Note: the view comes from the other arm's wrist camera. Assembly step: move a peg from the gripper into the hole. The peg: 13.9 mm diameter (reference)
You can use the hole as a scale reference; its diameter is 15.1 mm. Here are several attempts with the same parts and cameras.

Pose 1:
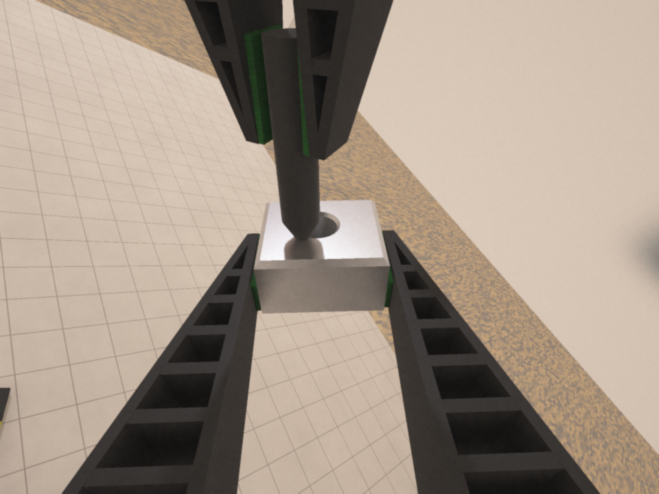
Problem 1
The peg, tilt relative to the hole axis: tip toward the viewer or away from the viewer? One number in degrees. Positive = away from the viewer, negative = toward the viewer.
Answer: 0
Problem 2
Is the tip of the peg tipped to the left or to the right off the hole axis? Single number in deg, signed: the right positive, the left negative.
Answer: 0
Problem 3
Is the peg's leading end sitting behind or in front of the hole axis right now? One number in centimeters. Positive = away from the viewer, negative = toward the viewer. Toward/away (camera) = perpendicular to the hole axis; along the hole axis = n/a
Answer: -0.74
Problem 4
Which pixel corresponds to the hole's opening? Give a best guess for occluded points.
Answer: [317, 224]
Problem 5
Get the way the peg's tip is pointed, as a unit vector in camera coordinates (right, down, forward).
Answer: [0.00, 0.77, 0.64]

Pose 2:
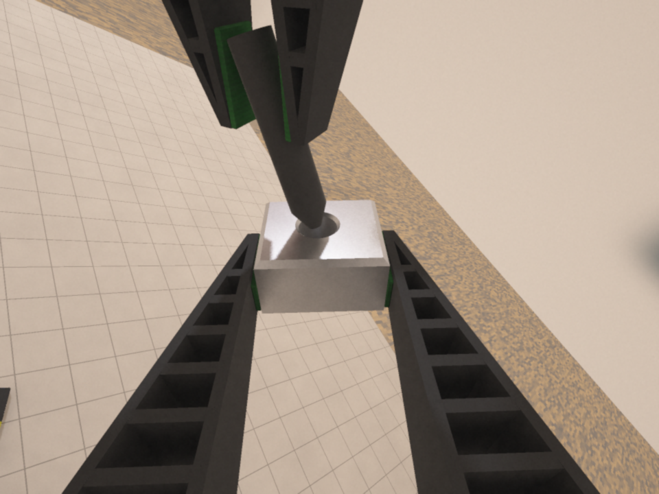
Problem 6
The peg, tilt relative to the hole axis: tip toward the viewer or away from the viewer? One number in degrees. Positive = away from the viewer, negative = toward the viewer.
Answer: -9
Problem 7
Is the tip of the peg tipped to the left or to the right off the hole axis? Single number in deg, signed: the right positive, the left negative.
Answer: 15
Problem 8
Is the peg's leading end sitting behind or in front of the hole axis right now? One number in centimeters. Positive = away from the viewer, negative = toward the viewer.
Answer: -0.19
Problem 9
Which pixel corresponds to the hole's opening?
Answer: [317, 224]
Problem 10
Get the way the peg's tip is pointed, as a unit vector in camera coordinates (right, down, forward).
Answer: [0.27, 0.82, 0.50]

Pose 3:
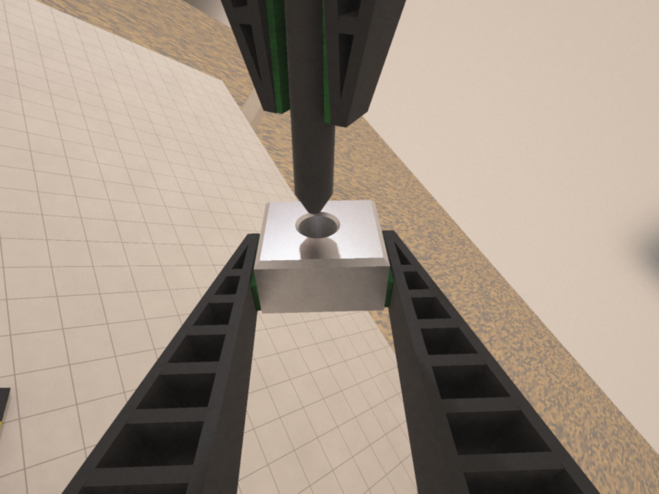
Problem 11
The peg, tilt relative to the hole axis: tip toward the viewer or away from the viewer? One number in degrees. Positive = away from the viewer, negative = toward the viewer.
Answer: 2
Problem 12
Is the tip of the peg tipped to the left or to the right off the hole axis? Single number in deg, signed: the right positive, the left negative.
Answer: -1
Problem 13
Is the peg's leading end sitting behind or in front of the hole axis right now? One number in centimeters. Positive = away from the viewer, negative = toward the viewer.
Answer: -0.18
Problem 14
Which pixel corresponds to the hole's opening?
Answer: [317, 224]
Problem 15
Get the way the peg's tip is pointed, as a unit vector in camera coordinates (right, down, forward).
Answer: [-0.02, 0.74, 0.67]

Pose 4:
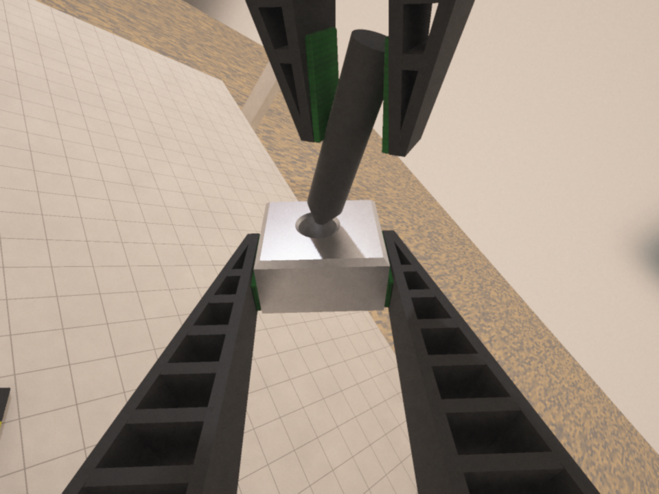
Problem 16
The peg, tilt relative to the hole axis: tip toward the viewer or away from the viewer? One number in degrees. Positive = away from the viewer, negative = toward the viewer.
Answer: 9
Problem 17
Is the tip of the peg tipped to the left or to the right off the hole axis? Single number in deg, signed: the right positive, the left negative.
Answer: -14
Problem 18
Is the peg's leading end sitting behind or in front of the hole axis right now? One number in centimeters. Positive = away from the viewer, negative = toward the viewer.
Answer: 0.17
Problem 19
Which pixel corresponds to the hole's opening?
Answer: [317, 224]
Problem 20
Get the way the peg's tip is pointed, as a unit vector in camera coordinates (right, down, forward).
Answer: [-0.24, 0.65, 0.72]

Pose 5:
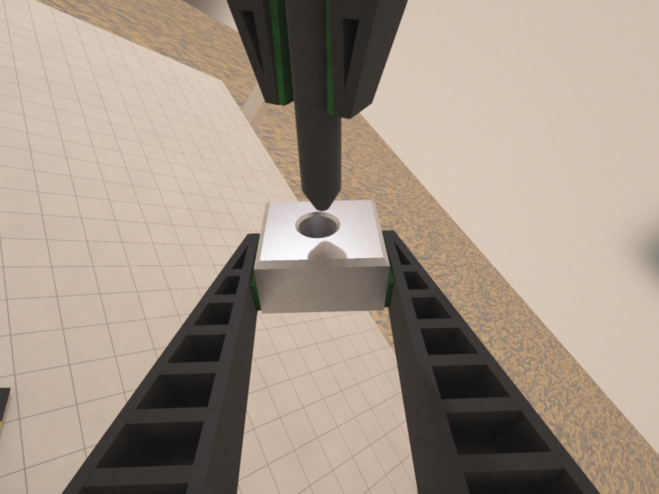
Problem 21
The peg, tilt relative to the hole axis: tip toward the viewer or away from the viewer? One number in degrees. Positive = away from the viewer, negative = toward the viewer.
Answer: 2
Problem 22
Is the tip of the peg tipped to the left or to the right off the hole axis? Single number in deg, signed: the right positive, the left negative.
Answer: 1
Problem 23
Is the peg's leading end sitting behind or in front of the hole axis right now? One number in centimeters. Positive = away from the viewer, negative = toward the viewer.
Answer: -0.47
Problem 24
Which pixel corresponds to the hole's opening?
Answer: [317, 224]
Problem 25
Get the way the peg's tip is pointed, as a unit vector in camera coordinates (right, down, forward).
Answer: [0.02, 0.74, 0.67]

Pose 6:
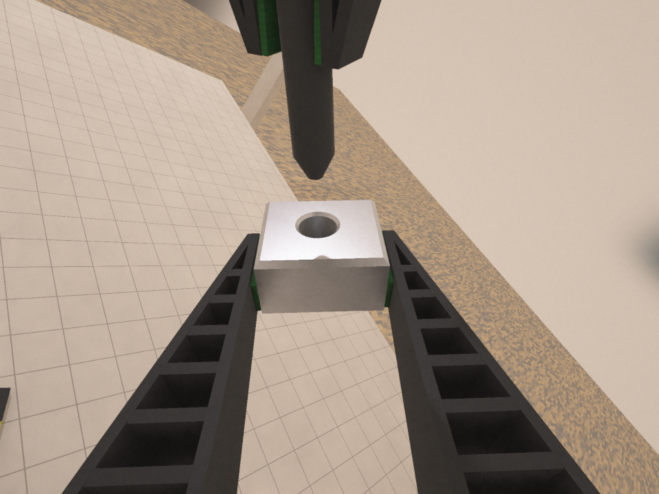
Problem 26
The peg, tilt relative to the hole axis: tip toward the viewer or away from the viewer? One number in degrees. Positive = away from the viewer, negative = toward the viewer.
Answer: -1
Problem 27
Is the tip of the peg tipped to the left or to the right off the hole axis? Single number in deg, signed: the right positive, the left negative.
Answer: 2
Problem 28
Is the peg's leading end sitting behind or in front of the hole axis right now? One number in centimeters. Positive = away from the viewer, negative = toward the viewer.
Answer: -0.37
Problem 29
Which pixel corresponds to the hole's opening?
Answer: [317, 224]
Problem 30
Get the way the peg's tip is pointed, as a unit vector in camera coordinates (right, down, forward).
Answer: [0.04, 0.78, 0.62]

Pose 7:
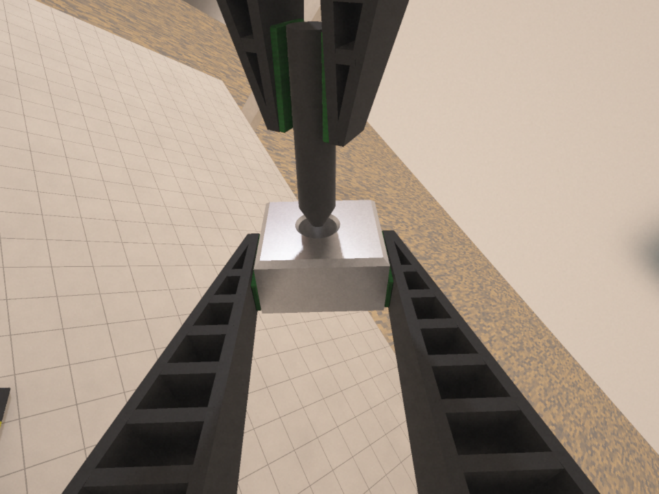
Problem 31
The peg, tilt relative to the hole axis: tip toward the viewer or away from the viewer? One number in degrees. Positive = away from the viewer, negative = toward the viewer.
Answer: 0
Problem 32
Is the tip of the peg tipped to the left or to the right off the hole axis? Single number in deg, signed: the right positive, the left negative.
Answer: 0
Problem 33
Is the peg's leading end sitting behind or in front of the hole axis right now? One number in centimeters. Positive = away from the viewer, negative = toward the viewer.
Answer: 0.00
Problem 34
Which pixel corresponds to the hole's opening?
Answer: [317, 224]
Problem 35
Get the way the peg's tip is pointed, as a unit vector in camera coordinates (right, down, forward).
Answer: [0.00, 0.77, 0.64]

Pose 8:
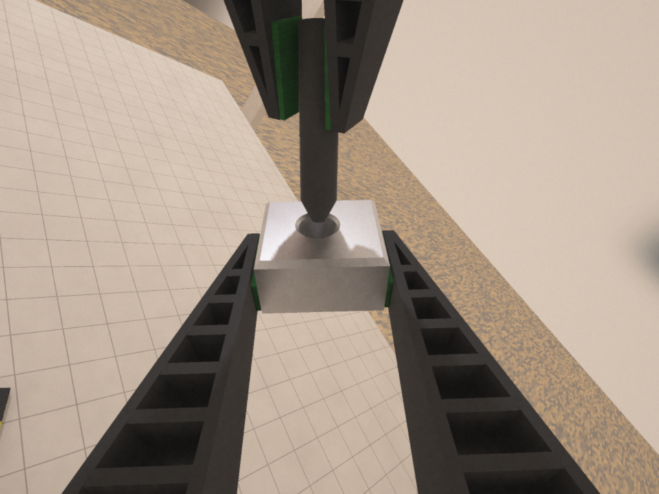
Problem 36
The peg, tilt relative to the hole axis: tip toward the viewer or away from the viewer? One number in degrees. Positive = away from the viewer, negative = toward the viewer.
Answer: -18
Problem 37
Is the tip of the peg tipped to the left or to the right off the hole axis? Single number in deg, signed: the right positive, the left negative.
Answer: -2
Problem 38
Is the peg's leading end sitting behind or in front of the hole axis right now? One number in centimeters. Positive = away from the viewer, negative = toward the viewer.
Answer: 0.02
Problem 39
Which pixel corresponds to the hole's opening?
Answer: [317, 224]
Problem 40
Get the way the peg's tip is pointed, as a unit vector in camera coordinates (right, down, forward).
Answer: [-0.02, 0.93, 0.37]
